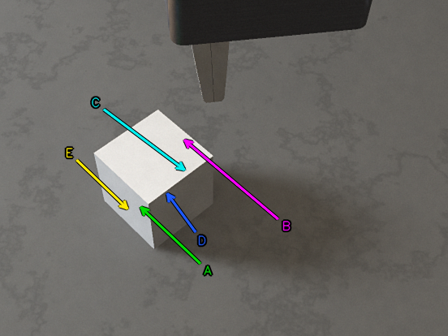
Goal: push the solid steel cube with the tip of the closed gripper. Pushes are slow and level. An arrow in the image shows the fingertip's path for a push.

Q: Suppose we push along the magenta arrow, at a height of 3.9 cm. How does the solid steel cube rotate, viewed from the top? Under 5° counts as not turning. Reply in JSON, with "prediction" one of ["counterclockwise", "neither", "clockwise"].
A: {"prediction": "counterclockwise"}
